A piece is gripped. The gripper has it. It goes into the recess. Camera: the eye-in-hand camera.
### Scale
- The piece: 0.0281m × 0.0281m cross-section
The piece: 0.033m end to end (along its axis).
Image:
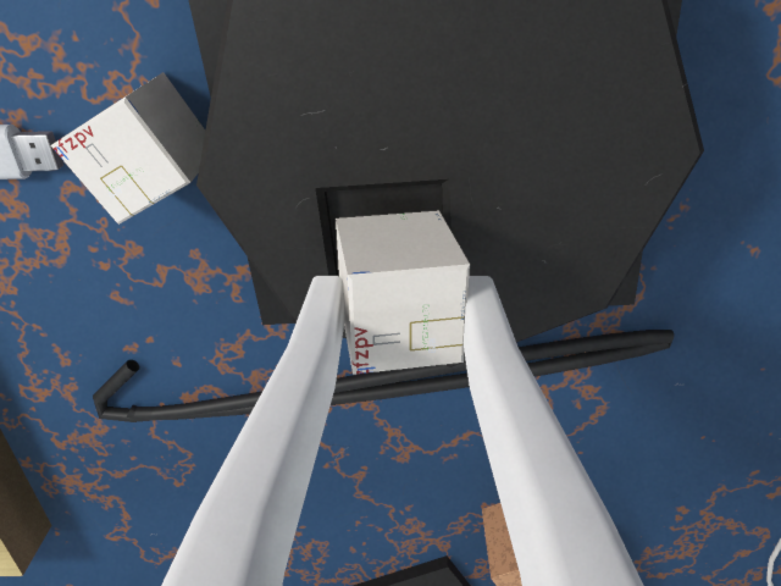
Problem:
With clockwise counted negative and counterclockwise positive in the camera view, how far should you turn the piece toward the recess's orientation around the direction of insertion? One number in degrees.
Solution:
+4°
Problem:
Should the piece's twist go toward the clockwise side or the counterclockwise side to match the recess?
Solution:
counterclockwise
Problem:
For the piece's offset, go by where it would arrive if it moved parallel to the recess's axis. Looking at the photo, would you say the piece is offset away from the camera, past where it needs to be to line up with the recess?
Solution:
Yes
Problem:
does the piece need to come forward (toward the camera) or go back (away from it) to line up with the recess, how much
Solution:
forward, 2.7 mm
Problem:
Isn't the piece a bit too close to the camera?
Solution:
No
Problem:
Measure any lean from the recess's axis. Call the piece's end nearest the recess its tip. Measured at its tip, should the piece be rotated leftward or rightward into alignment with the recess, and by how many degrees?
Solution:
Rightward, 10°
